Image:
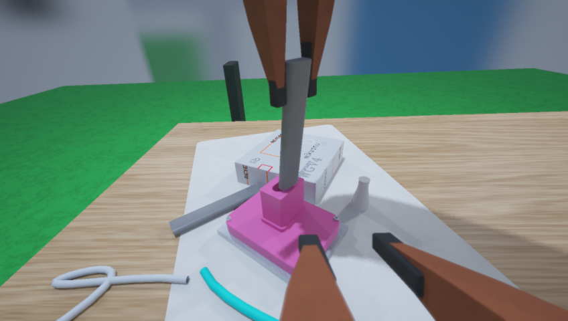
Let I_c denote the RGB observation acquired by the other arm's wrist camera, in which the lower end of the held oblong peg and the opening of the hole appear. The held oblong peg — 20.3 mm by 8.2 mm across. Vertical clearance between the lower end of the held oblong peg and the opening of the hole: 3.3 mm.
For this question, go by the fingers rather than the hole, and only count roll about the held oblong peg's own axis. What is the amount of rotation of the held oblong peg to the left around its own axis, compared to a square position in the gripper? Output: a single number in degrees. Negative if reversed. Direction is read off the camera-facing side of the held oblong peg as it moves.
0
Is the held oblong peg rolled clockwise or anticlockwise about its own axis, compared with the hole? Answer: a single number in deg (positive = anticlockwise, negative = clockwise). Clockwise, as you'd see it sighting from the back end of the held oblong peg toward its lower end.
-9
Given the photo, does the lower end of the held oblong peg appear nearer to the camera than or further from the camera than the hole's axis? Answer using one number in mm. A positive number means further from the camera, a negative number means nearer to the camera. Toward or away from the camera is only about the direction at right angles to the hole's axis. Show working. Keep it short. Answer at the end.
Lower end at (288, 183), hole at (282, 184)
Gap along the axis ≈ 3.3 mm
Pushed straight in, it lands at (288, 186)
Its miss has a component of 2.9 px nearer to the camera
Scale that way ≈ 0.68 px/mm
Offset = 2.9 / 0.68 = 4.3 mm
Answer: -4.3
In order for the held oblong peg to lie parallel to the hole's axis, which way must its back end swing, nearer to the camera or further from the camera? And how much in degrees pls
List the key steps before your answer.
If it were straight, the held oblong peg would be seen about 54° from end-on
It's seen about 48° from end-on
Its back end leans 54 - 48 = 6° nearer to the camera, so its lower end points further from the camera
Answer: further, 6°
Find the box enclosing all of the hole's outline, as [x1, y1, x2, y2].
[272, 177, 292, 191]
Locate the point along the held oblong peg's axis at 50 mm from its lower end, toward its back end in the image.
(292, 133)
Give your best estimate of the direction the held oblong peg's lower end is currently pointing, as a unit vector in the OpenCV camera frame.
[-0.04, 0.80, 0.59]
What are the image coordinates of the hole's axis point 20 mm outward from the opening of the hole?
(281, 165)
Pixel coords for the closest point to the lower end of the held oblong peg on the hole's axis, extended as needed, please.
(282, 181)
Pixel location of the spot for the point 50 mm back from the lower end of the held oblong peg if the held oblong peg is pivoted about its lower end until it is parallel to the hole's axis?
(286, 130)
